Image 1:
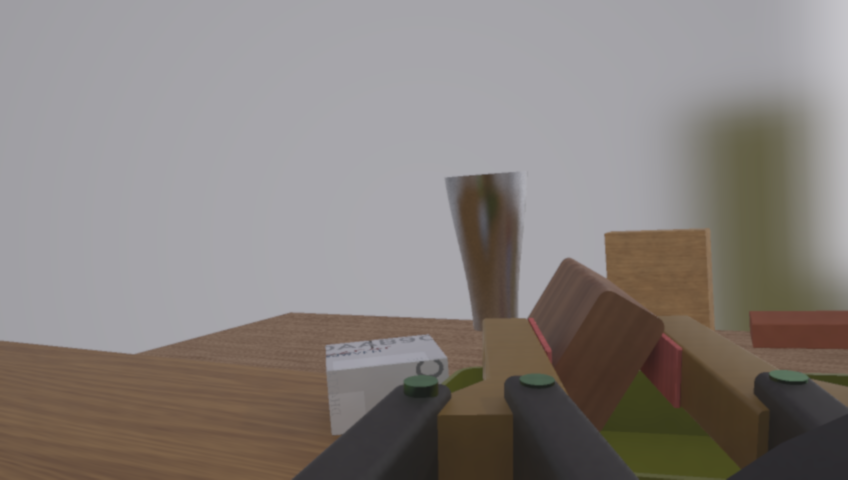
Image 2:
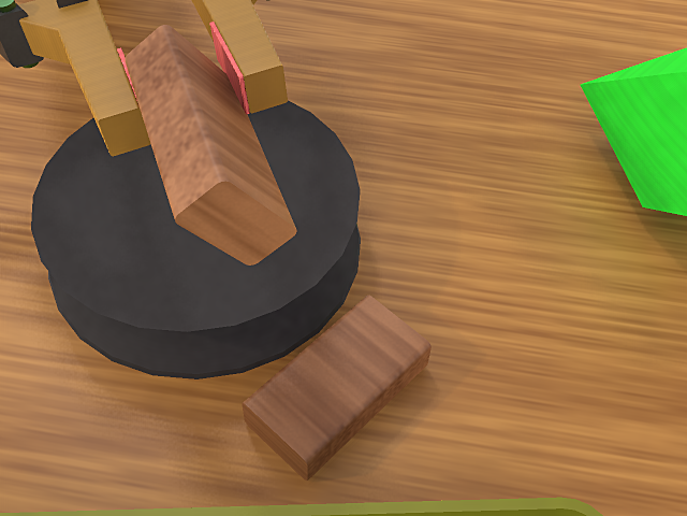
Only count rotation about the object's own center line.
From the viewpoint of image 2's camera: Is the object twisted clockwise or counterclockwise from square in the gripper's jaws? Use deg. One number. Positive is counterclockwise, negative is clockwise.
31

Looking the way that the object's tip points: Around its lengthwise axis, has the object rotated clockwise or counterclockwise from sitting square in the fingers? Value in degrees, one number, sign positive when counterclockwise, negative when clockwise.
-31

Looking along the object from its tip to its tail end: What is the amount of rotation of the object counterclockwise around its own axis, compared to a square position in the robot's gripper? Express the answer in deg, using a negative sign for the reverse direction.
31
